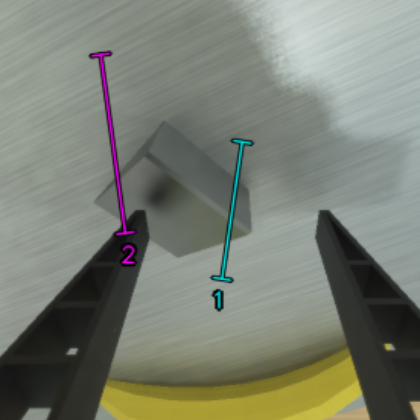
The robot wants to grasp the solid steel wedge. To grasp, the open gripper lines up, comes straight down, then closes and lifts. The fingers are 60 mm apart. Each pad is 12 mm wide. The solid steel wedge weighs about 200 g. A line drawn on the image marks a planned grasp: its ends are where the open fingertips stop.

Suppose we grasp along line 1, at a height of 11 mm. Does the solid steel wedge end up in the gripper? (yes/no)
no
